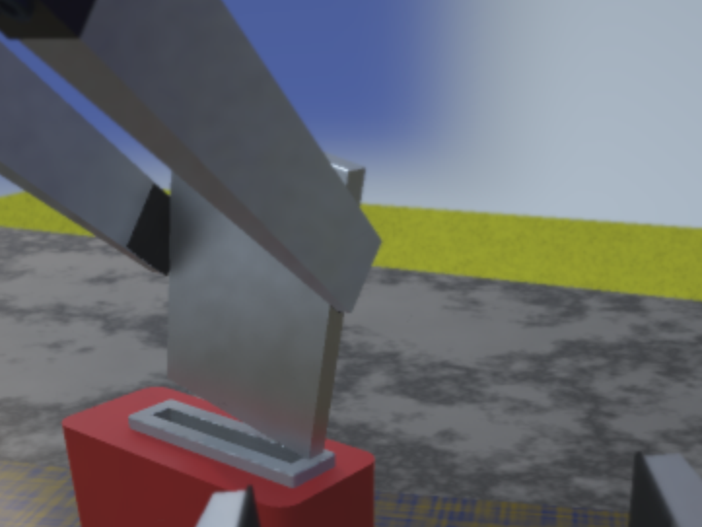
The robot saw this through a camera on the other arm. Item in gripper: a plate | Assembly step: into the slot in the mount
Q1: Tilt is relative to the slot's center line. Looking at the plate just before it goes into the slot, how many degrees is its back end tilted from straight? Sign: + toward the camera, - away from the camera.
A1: +9°
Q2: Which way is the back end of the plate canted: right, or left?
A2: It's canted right.
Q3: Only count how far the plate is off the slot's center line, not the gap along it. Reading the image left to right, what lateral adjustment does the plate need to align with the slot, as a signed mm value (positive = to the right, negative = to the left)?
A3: -5.0 mm
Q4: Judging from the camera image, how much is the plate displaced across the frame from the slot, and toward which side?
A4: 5.0 mm toward the right
